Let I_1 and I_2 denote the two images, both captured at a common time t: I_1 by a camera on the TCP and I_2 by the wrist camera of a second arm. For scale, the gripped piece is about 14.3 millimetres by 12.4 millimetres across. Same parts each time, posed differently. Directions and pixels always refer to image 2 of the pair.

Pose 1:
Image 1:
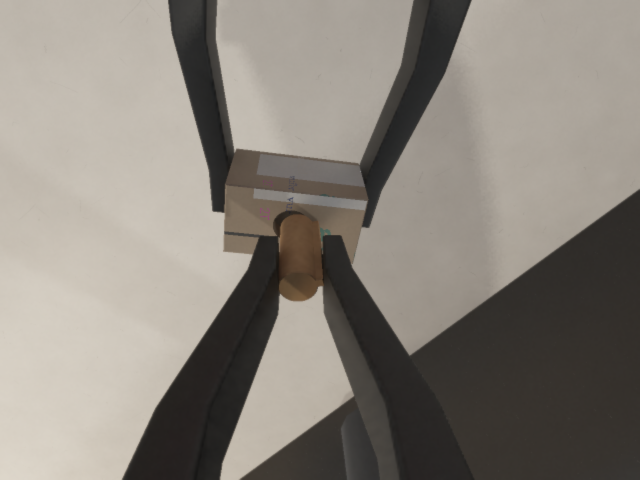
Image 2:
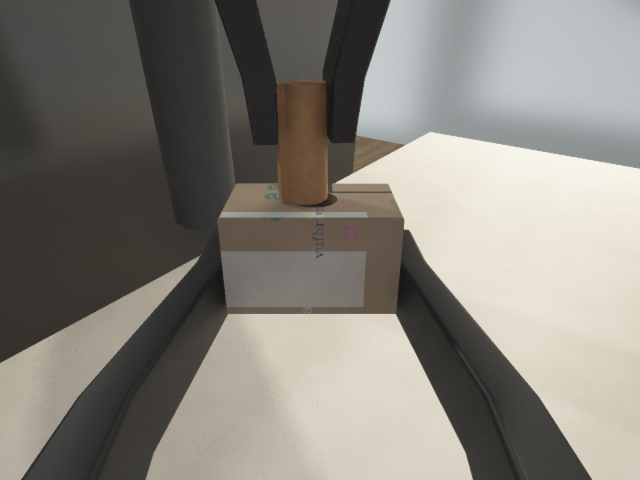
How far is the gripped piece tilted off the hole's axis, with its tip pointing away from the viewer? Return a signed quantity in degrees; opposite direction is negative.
0
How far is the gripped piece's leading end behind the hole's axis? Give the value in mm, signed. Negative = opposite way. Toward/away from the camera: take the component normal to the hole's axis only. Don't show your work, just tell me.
0.4
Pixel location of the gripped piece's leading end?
x=306, y=197
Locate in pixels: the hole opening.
x=314, y=199
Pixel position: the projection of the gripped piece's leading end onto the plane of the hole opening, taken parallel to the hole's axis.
x=306, y=198

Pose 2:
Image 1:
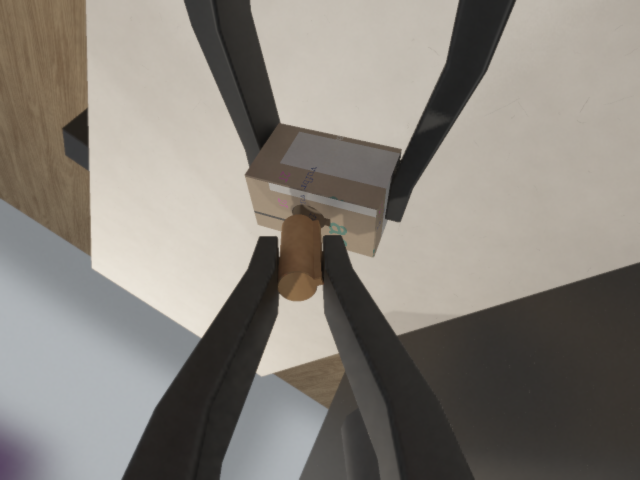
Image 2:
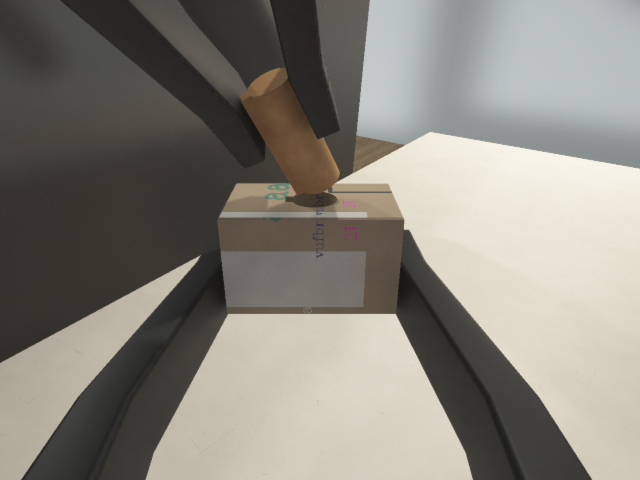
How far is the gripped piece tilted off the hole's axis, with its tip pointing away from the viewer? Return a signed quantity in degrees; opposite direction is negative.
21
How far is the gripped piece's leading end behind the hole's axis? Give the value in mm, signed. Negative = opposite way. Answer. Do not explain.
0.1
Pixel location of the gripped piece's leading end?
x=320, y=179
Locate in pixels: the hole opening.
x=314, y=199
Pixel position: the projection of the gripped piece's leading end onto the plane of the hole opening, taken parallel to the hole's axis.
x=320, y=199

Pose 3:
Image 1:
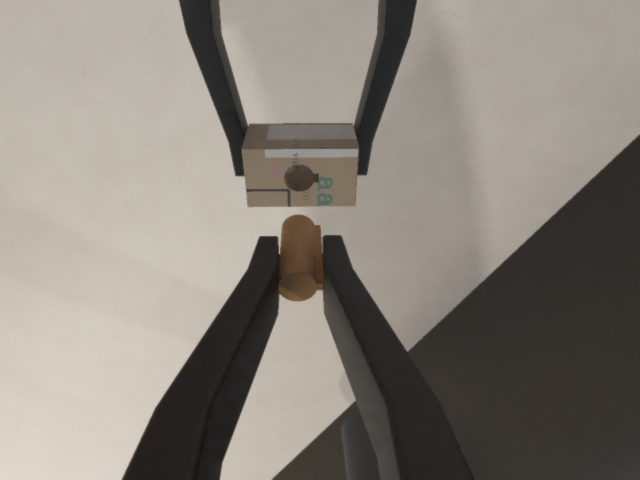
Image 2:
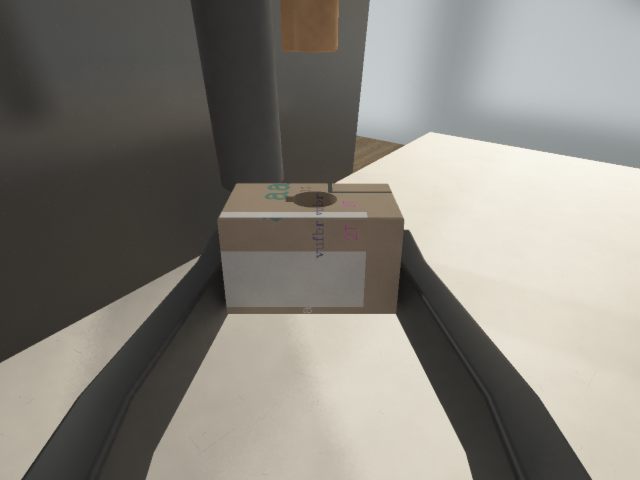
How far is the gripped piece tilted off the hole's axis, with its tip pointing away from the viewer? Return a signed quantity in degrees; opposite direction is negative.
0
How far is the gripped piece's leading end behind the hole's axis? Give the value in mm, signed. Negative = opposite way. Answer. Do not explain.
0.0
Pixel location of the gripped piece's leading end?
x=313, y=51
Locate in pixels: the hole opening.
x=314, y=199
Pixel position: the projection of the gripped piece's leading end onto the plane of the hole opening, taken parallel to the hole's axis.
x=314, y=199

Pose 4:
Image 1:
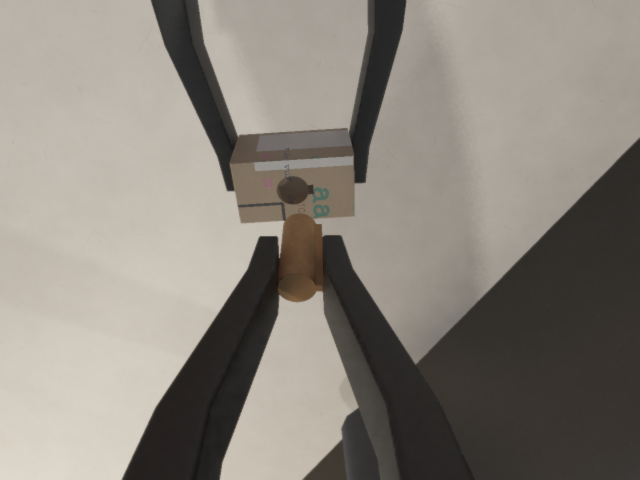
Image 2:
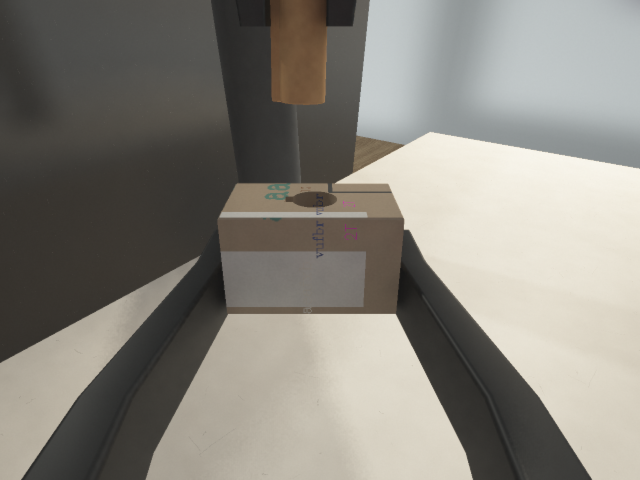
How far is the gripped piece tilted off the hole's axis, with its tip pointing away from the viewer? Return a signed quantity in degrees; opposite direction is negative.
-2
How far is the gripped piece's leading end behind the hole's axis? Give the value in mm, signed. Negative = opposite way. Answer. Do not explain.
0.3
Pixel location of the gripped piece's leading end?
x=302, y=102
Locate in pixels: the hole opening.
x=314, y=199
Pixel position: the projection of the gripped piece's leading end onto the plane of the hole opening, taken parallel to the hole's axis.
x=303, y=198

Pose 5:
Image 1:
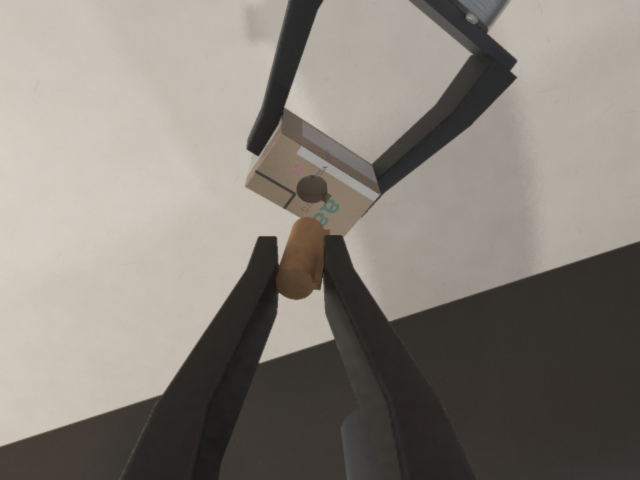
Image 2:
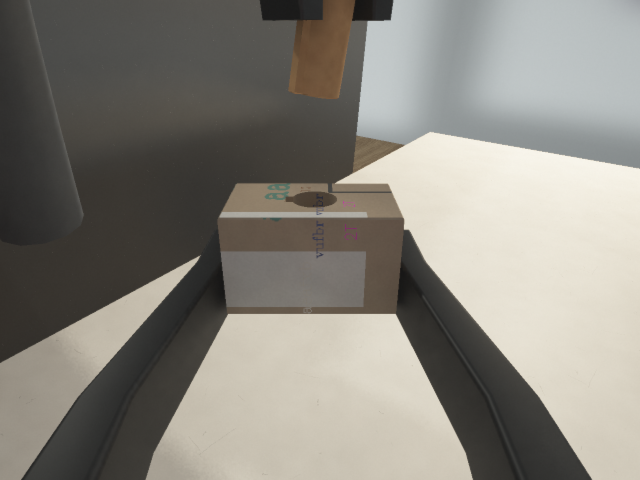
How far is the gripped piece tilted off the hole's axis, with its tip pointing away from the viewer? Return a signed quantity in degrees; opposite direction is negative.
-1
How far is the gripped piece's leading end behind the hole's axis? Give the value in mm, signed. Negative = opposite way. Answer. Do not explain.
2.5
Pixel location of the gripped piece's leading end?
x=316, y=94
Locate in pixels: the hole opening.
x=314, y=199
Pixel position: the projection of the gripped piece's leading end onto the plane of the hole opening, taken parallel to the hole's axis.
x=316, y=196

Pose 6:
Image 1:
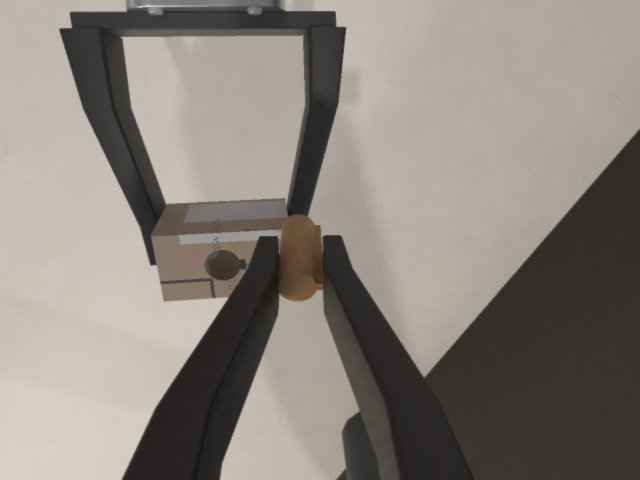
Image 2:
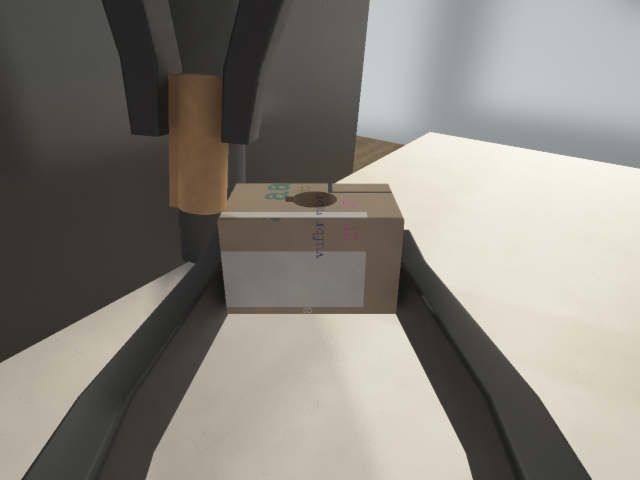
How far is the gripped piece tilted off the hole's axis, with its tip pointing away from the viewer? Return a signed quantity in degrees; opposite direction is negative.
-7
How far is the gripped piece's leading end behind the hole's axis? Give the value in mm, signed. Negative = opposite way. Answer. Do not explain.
-11.5
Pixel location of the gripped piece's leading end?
x=202, y=208
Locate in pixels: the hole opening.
x=314, y=199
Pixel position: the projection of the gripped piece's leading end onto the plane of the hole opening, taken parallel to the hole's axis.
x=204, y=220
